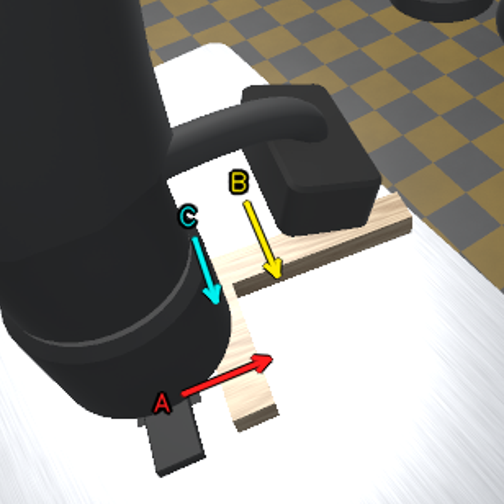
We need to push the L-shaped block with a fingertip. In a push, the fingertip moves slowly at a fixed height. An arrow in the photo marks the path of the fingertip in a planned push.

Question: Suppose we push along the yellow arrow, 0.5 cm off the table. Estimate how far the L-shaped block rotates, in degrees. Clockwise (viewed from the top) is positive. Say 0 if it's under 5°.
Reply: 0
